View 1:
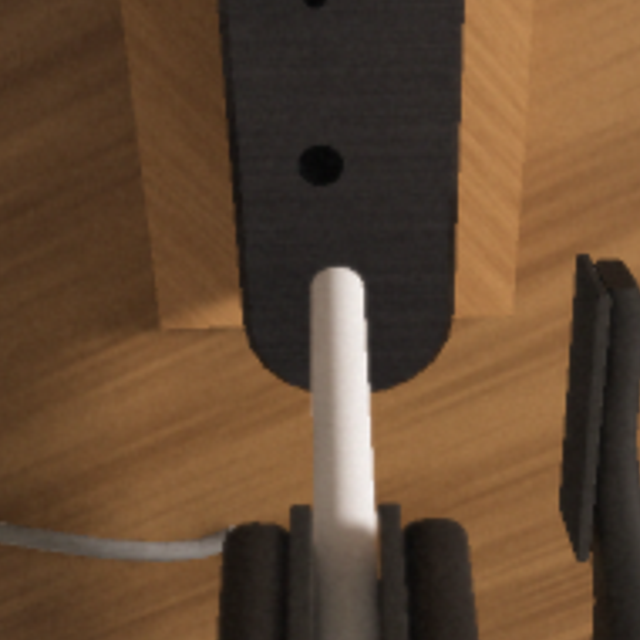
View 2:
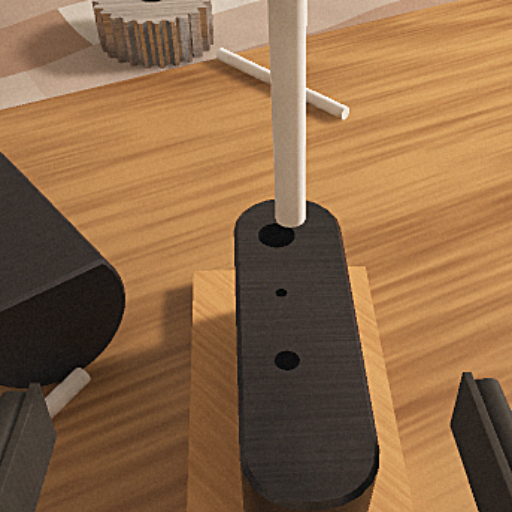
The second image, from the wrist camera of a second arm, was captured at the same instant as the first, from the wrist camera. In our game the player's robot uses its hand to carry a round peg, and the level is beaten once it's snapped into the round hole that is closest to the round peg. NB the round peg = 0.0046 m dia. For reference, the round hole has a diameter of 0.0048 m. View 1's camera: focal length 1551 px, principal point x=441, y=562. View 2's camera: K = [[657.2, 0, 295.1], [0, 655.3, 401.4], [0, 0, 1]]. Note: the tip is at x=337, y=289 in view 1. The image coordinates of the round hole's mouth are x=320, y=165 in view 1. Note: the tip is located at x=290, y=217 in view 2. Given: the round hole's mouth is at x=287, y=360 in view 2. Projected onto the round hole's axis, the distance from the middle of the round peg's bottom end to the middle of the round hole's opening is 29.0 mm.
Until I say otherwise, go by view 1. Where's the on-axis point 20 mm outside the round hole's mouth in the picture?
x=329, y=274

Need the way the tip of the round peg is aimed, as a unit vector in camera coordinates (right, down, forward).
[-0.07, -0.69, 0.72]

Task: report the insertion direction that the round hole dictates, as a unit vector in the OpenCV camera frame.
[-0.10, -0.69, 0.72]

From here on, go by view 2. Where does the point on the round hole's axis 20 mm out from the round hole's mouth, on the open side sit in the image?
x=289, y=280

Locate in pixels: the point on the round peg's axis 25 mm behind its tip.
x=287, y=53

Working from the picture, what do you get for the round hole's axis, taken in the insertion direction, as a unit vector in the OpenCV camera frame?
[-0.03, 0.60, 0.80]

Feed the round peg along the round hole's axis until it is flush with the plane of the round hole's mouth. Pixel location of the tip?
x=287, y=342

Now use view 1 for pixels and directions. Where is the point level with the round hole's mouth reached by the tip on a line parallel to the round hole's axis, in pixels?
x=322, y=126

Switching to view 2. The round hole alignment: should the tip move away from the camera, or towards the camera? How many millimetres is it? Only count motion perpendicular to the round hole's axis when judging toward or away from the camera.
towards, 4 mm

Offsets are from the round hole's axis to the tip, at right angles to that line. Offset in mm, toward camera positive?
-4 mm

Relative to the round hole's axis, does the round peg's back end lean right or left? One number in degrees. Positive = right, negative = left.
-2
